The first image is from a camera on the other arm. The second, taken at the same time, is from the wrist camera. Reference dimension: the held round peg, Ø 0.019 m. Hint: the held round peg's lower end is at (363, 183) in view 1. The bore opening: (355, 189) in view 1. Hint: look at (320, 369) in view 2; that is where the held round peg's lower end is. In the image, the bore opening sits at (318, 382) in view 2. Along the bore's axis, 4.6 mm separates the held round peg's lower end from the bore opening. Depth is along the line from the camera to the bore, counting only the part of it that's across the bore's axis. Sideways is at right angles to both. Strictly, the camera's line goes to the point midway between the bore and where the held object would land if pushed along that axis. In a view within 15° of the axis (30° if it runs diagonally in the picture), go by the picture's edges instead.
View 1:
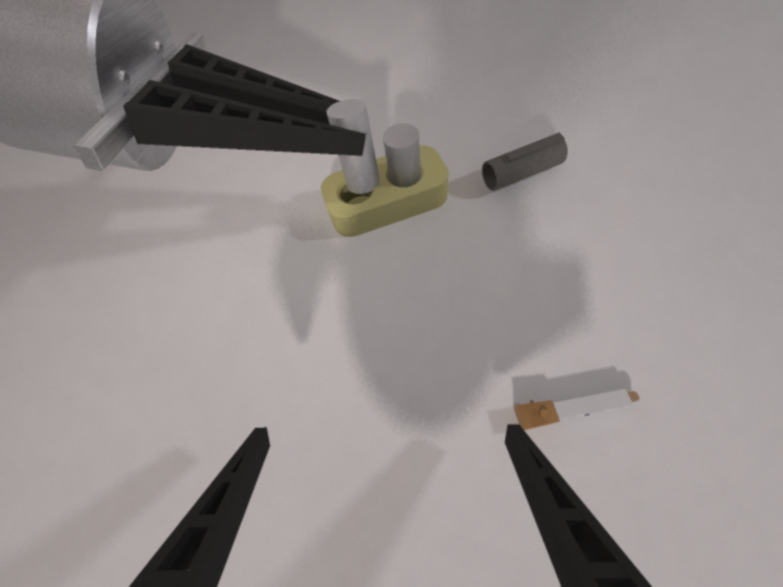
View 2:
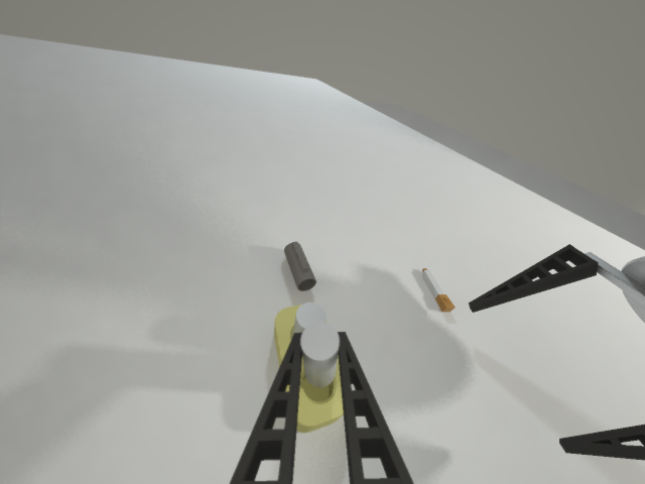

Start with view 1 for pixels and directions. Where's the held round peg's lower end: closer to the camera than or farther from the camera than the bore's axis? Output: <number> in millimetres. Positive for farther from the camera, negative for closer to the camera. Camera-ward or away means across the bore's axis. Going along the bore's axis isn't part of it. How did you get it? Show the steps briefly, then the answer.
View 1: leading end at (363, 183), bore at (355, 189)
View 2: leading end at (320, 369), bore at (318, 382)
Let g be the gap along the axis, d the offset away from view 1's camera, and s the offset to the right in view 1
s ≈ 5.4 mm
In view 1 it looks 2.3 mm out along the axis: 0.72 g + 0.7 d - 0.01 s = 2.3
In view 2 it looks 6.2 mm out along the axis: 0.33 g - 0.62 d + 0.71 s = 6.2
Solving: g = 4.6 mm, d = -1.4 mm
Final answer: -1.4
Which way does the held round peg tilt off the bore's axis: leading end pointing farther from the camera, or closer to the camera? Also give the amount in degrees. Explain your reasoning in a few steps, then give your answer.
Leading end at (363, 183)
30 mm back along its center line: (351, 131)
If it were straight, that would be at (352, 137)
The difference has a component of 6.9 px farther from the camera
At about 1.33 px/mm, that's 6.9 / 1.33 = 5.2 mm
Its upper end leans asin(5.2 / 30) = 10° that way, so its leading end points closer to the camera
Final answer: closer, 10 deg
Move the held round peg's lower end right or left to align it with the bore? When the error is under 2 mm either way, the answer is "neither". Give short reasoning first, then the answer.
Leading end at (363, 183), bore at (355, 189)
Gap along the axis ≈ 4.6 mm
Pushed straight in, it lands at (364, 189)
Its miss has a component of 9.3 px right
Scale that way ≈ 1.72 px/mm
Offset = 9.3 / 1.72 = 5.4 mm
Final answer: left
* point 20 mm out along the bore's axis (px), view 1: (347, 162)
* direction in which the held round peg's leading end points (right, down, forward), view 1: [0.13, 0.60, 0.79]
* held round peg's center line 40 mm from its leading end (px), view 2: (320, 341)
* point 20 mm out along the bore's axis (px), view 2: (324, 370)
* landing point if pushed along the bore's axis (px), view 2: (319, 372)
